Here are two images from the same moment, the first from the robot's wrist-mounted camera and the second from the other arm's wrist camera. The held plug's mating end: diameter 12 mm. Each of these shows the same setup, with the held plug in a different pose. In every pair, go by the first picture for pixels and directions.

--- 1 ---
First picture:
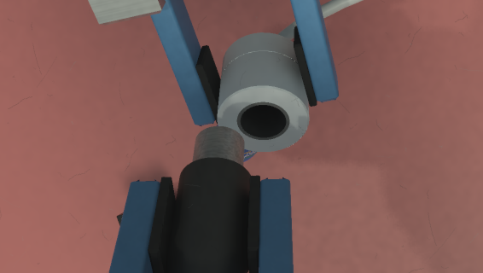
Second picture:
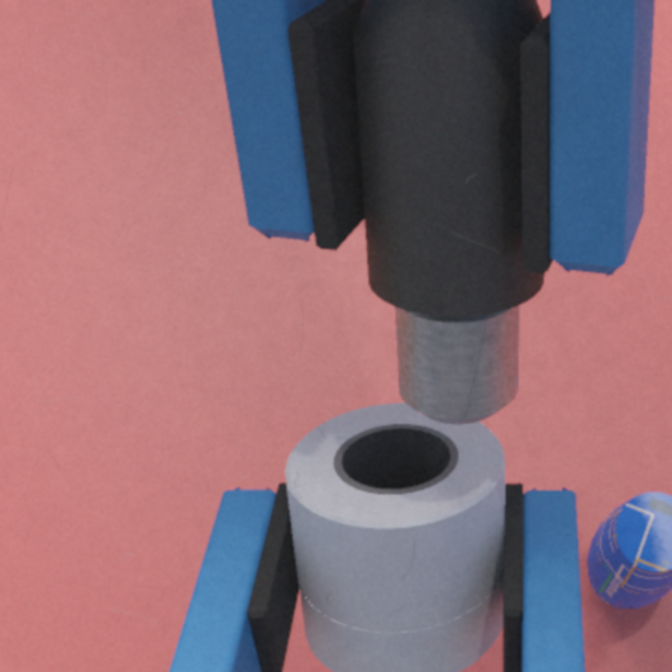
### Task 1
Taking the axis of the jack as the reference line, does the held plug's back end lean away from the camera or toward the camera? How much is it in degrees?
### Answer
0°
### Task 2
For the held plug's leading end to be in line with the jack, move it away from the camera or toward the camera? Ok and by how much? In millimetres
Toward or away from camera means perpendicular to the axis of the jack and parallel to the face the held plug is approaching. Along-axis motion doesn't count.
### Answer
away, 7 mm
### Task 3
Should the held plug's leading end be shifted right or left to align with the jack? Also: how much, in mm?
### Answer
right, 11 mm

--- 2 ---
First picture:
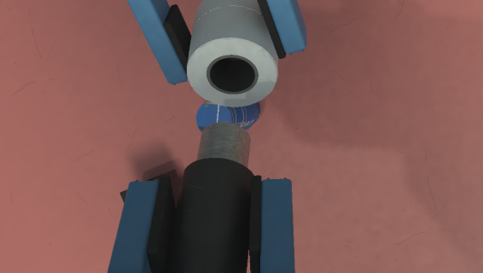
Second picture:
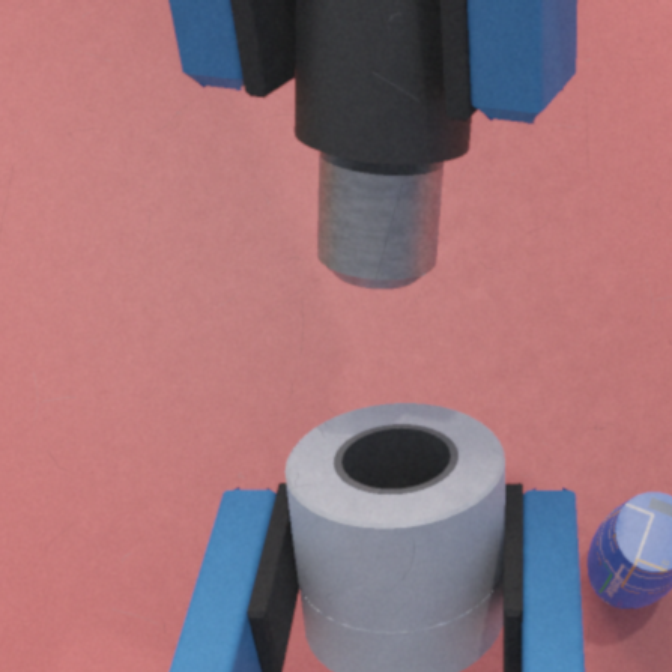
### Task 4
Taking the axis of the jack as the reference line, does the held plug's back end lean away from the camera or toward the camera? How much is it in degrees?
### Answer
away, 5°
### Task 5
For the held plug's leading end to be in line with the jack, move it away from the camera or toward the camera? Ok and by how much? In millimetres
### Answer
away, 2 mm
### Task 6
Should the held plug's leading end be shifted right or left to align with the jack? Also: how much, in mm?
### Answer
0 mm

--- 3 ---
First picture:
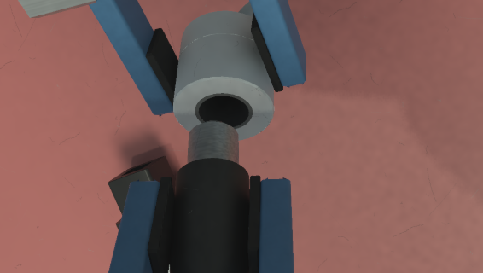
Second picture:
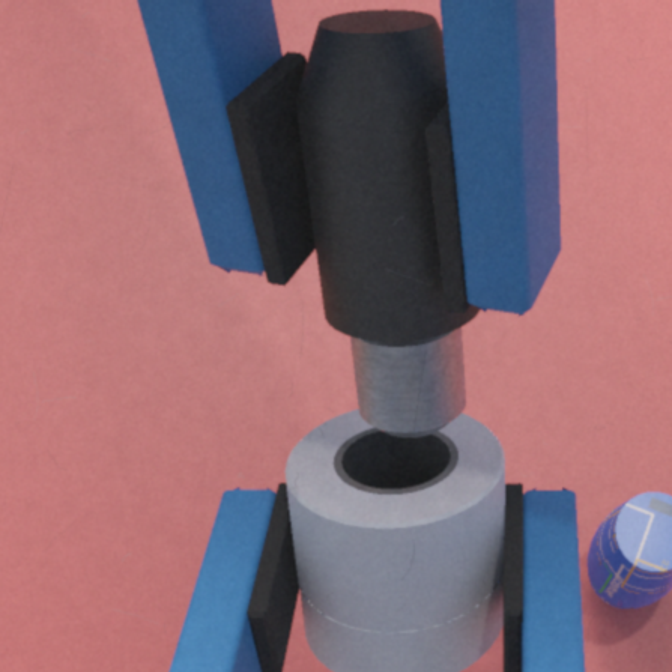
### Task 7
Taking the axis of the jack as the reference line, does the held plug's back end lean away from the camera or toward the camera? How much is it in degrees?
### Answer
toward, 1°
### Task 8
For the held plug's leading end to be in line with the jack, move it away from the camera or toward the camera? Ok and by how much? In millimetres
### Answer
toward, 1 mm
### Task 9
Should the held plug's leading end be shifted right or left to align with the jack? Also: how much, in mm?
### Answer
right, 2 mm

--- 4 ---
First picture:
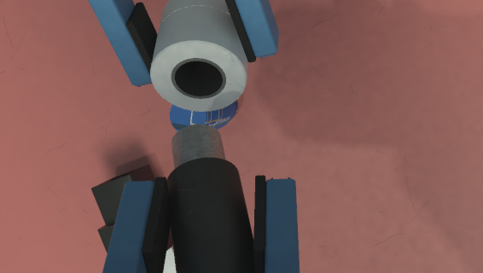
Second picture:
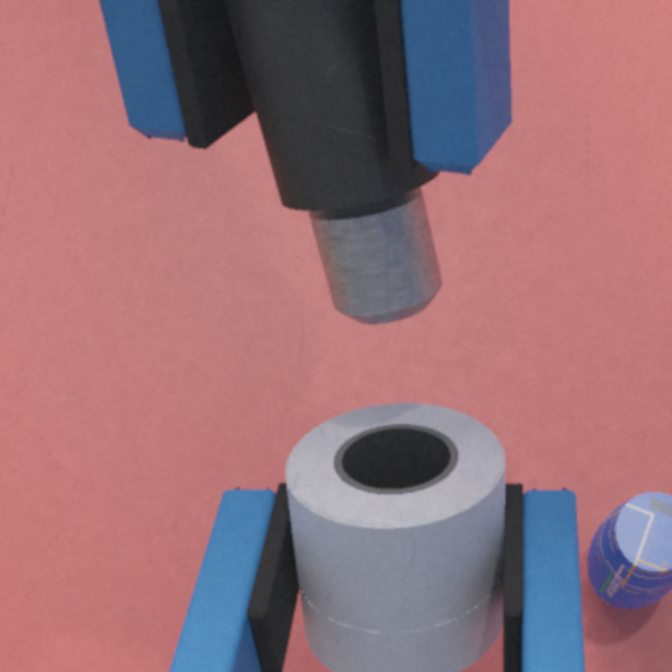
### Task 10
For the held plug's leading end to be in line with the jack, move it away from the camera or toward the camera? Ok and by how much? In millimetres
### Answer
toward, 2 mm
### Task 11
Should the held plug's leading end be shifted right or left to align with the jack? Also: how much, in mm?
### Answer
left, 1 mm

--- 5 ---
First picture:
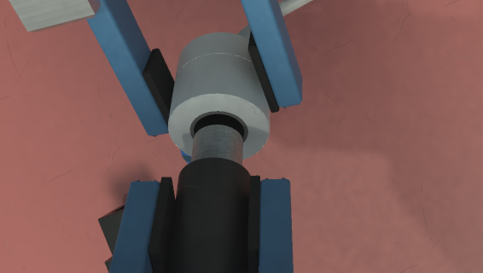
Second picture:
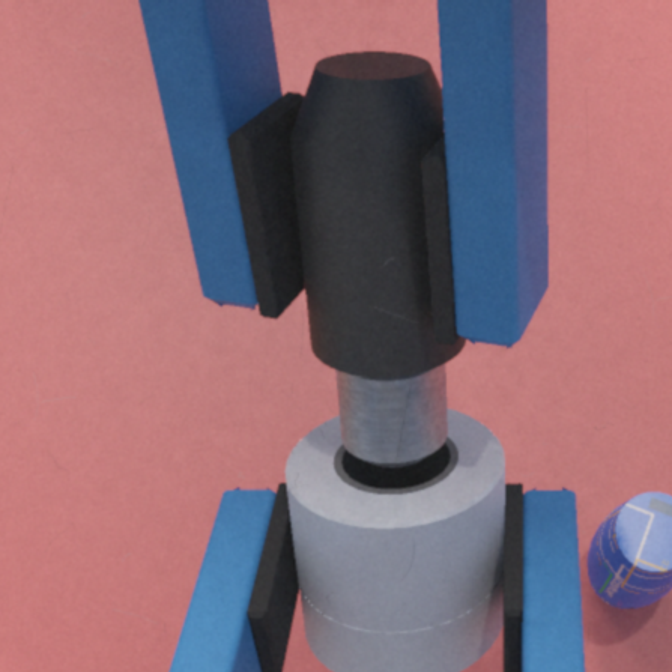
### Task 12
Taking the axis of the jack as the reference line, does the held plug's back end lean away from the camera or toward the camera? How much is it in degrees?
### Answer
0°
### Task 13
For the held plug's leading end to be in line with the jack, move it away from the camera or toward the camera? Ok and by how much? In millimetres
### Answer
0 mm
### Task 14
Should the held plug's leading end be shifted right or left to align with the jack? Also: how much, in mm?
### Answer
0 mm
